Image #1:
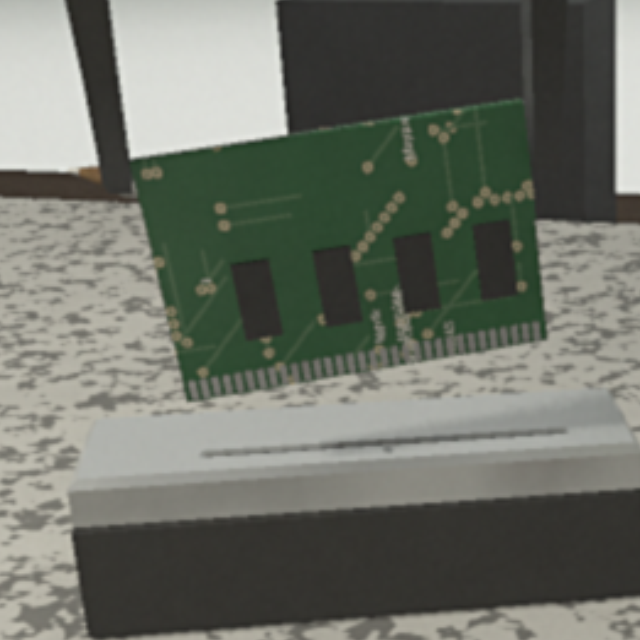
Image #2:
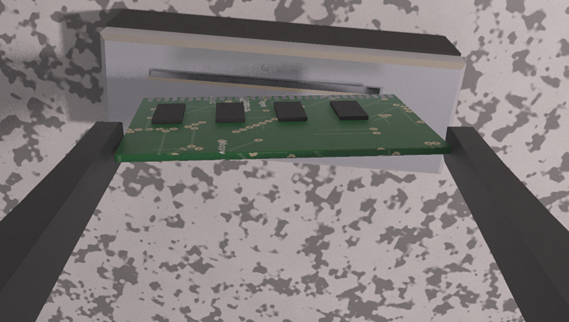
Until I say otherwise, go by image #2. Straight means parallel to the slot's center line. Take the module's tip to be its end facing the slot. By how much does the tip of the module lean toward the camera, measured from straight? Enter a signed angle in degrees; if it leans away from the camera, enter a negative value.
-6°

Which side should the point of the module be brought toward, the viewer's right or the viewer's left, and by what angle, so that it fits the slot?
The viewer's right, 5°

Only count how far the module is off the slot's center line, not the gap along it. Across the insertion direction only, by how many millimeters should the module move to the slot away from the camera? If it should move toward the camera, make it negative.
+0.8 mm

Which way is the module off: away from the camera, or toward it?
toward

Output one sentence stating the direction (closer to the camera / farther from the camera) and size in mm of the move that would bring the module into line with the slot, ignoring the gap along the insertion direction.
Move it 0.8 mm farther from the camera.

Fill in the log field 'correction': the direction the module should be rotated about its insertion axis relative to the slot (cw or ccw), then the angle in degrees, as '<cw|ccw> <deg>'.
cw 4

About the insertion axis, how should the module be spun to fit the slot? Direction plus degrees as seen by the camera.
CW 4°

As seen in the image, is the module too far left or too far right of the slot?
Too far right

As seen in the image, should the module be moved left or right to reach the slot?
Left

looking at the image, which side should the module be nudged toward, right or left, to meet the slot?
left
